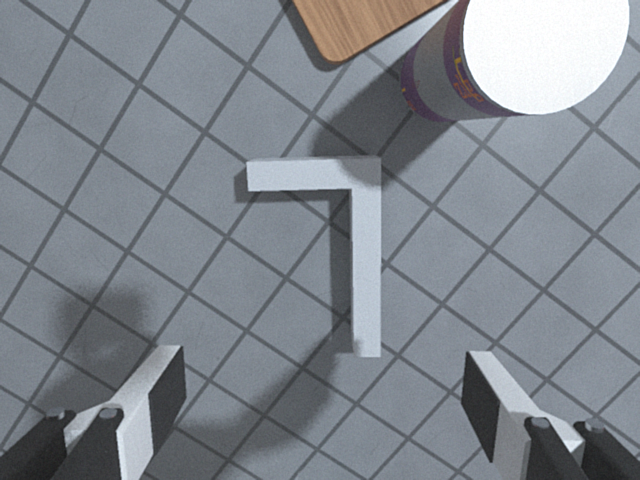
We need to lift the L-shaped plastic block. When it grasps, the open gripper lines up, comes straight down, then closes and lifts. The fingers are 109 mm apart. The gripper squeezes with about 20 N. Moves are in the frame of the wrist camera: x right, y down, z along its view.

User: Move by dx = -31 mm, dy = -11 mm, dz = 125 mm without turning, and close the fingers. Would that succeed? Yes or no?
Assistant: No

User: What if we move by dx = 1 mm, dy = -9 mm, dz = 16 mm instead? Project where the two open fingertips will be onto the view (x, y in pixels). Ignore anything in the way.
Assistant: [198, 339] and [452, 344]

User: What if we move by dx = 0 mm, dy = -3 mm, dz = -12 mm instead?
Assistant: [175, 374] and [473, 380]

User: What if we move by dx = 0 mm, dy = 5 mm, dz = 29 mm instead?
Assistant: [204, 364] and [442, 368]

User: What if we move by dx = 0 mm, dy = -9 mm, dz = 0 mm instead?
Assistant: [185, 348] and [462, 354]

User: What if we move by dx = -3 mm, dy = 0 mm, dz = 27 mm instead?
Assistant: [197, 353] and [437, 358]

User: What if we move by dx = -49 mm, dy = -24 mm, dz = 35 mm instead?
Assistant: [103, 300] and [334, 304]

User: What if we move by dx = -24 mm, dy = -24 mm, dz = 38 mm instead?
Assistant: [158, 299] and [386, 303]
